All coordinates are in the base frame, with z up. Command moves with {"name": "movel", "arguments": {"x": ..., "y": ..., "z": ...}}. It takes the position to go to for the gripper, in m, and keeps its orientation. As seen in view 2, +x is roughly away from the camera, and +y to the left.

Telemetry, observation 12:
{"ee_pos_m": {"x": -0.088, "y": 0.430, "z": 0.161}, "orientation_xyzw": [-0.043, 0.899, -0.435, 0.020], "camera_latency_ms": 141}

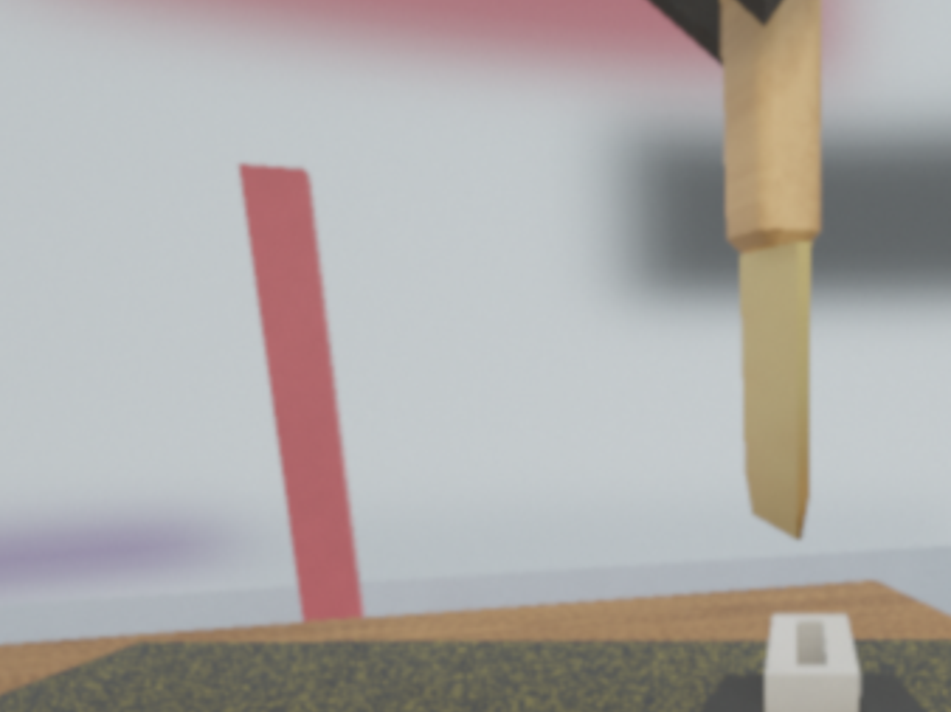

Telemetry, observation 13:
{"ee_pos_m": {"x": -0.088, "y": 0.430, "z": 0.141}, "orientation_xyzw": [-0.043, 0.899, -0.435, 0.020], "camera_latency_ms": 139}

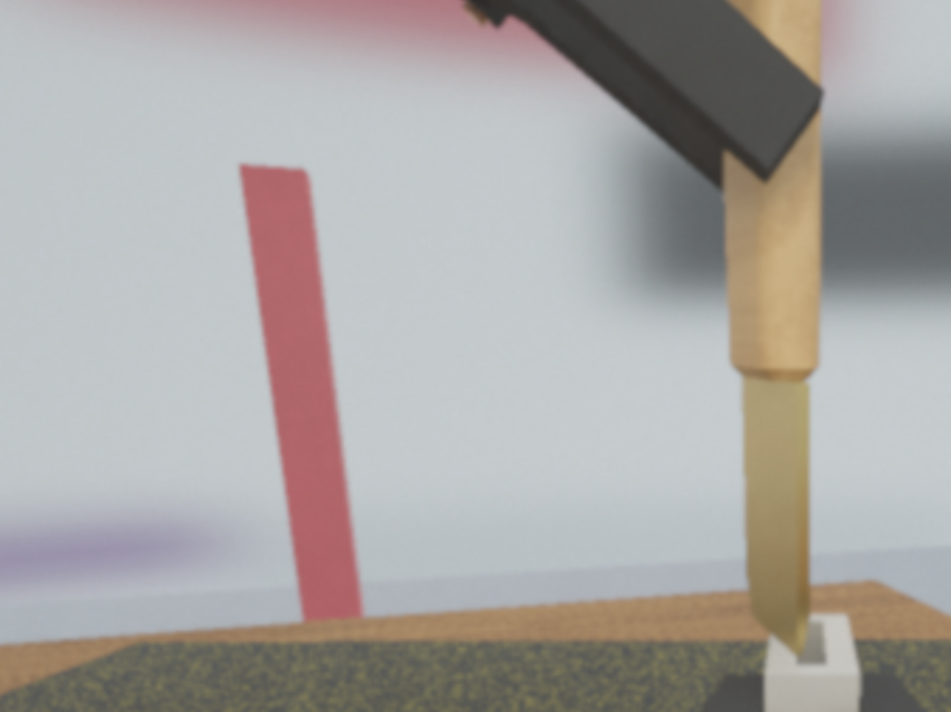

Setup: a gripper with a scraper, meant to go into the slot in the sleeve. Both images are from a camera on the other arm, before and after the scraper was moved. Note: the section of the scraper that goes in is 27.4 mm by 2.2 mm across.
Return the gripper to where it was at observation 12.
{"name": "movel", "arguments": {"x": -0.088, "y": 0.430, "z": 0.161}}
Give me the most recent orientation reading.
[-0.043, 0.899, -0.435, 0.020]
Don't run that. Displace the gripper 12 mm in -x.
{"name": "movel", "arguments": {"x": -0.100, "y": 0.430, "z": 0.141}}
